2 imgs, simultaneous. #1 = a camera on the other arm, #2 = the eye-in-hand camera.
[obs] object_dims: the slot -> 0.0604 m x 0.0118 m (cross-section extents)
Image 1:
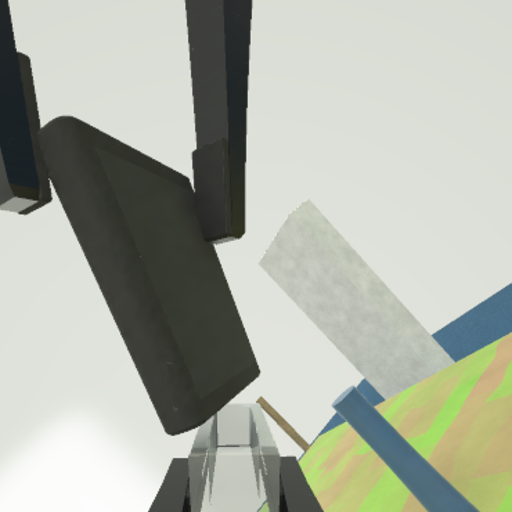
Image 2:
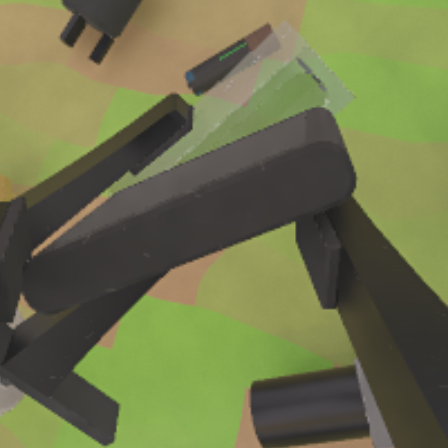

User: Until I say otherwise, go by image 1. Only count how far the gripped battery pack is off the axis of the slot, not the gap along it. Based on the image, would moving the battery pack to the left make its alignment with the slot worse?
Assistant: Yes
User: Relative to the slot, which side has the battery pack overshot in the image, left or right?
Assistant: Left
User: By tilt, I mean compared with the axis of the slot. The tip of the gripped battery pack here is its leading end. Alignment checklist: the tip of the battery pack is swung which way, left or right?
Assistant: right
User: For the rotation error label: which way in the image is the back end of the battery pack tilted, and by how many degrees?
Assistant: Left, 21°
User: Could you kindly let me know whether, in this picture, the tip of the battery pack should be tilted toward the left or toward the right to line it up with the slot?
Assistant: The tip should be tilted toward the left.
